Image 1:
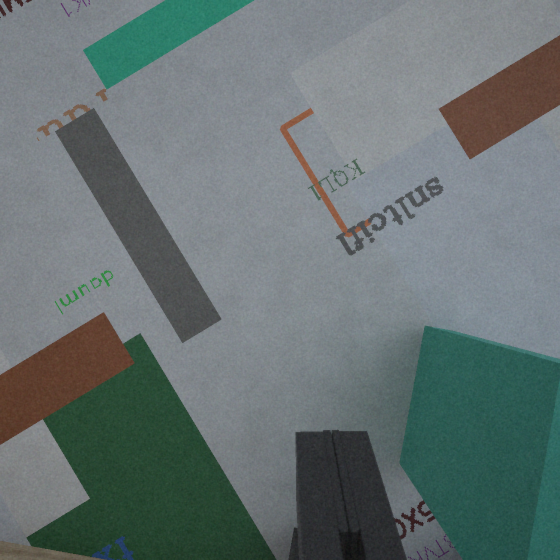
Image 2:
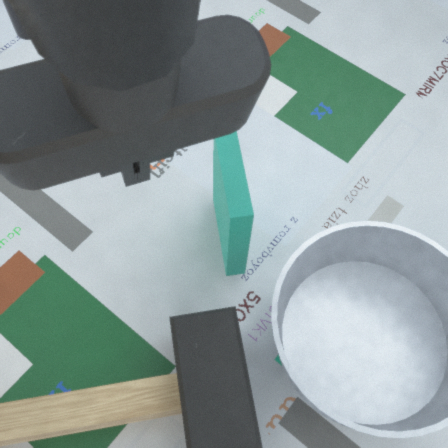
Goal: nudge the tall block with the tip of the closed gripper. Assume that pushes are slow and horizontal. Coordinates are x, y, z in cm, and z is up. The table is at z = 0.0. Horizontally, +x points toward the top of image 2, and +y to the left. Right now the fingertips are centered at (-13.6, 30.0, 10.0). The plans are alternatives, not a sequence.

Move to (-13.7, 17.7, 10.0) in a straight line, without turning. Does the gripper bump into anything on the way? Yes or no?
No

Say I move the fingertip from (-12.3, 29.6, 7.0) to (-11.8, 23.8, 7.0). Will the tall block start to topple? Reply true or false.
true

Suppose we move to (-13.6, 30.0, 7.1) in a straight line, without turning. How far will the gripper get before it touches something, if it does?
All the way

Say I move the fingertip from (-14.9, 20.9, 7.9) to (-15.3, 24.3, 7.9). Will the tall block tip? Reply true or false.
true

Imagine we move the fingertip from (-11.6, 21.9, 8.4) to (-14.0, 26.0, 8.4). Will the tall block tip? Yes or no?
Yes

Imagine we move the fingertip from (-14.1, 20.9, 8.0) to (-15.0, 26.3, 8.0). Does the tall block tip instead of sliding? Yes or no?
Yes
